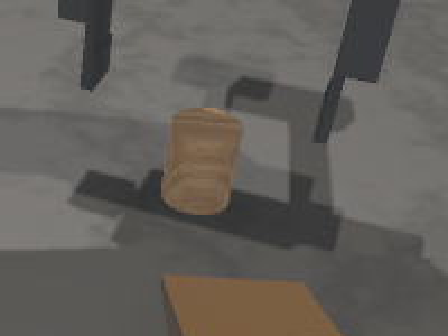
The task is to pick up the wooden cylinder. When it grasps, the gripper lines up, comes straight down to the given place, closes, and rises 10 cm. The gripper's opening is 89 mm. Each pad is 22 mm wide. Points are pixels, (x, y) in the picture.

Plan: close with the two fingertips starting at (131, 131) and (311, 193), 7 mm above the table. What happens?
It slips out as the fingers close.
